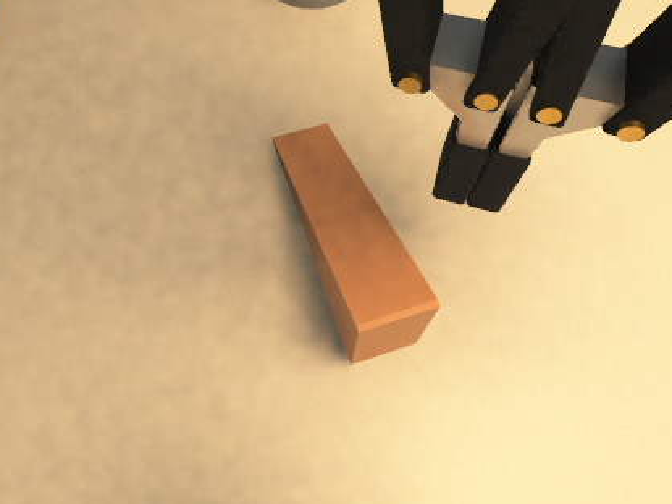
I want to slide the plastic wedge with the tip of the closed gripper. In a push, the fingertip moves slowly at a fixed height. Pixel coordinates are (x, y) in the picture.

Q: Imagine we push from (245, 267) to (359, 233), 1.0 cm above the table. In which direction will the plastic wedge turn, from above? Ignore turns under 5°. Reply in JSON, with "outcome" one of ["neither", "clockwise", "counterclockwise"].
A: {"outcome": "clockwise"}

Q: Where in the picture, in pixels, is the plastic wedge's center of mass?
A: (351, 249)
